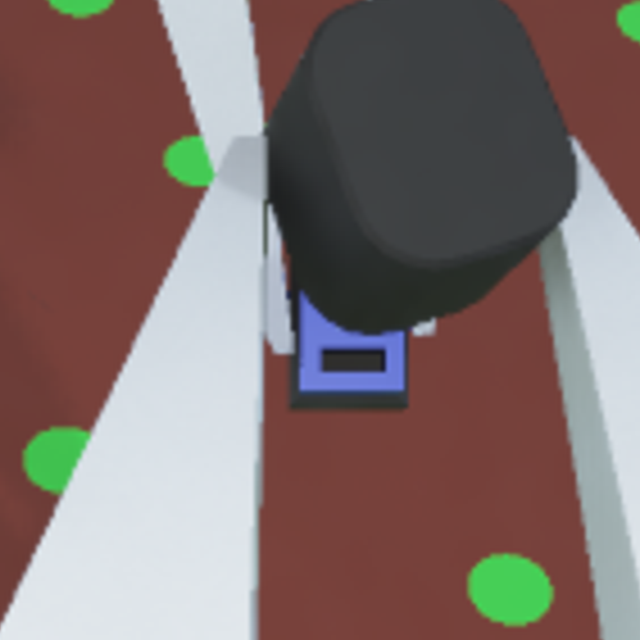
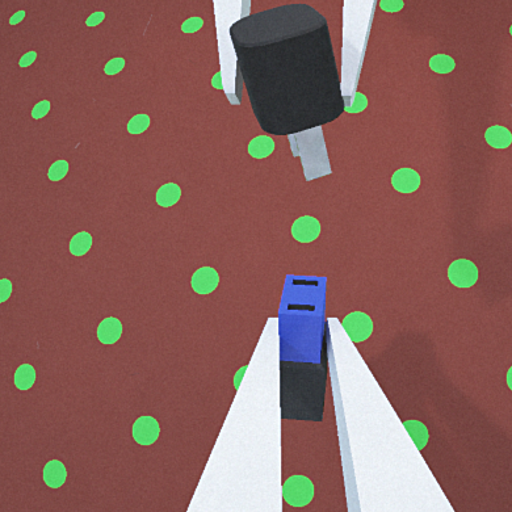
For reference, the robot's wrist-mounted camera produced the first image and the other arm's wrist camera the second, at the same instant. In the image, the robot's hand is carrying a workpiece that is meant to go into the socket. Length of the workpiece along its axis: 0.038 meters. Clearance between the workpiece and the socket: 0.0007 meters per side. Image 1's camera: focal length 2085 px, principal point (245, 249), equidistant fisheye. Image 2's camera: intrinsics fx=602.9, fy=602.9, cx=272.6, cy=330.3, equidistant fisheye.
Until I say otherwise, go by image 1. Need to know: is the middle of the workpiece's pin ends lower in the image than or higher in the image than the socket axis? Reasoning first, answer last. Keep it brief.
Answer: Tip at (341, 253), socket at (352, 304)
Gap along the axis ≈ 40.8 mm
Pushed straight in, it lands at (334, 287)
Its miss has a component of 17.0 px toward the top of the picture
Scale that way ≈ 8.57 px/mm
Offset = 17.0 / 8.57 = 2.0 mm
Answer: Higher
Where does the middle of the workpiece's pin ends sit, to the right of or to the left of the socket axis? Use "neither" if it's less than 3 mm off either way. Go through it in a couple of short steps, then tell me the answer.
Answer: Tip at (341, 253), socket at (352, 304)
Gap along the axis ≈ 40.8 mm
Pushed straight in, it lands at (334, 287)
Its miss has a component of 17.6 px left
Scale that way ≈ 8.59 px/mm
Offset = 17.6 / 8.59 = 2.0 mm
Answer: neither
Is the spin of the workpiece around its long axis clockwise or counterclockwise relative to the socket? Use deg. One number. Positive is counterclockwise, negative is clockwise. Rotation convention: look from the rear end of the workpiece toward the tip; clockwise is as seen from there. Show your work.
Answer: Across its tip, its midline runs from (316, 186) to (367, 321)
Matched to the socket, that would run from (340, 184) to (343, 324)
So it's rolled about 19° counterclockwise
Answer: 19
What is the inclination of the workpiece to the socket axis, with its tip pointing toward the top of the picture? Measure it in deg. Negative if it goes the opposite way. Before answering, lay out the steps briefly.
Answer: Tip at (341, 253)
30 mm back along its center line: (418, 152)
If it were straight, that would be at (348, 218)
The difference has a component of 67.3 px toward the top of the picture
At about 11.94 px/mm, that's 67.3 / 11.94 = 5.6 mm
Its rear end leans asin(5.6 / 30) = 11° that way, so its tip points toward the bottom of the picture
Answer: -11
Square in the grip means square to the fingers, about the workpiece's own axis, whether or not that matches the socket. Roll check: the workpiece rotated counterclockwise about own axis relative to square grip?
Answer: Yes
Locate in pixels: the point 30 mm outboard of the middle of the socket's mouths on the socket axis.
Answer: (359, 283)
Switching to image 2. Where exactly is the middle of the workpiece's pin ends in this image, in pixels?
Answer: (311, 164)
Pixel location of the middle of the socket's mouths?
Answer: (303, 294)
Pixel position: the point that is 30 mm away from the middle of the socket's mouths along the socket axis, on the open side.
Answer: (304, 199)
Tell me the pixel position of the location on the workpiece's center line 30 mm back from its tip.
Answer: (284, 55)
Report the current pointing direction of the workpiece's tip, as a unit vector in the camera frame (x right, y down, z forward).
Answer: [0.24, 0.66, 0.71]
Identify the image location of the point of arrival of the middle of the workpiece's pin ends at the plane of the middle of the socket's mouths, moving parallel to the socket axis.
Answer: (309, 298)
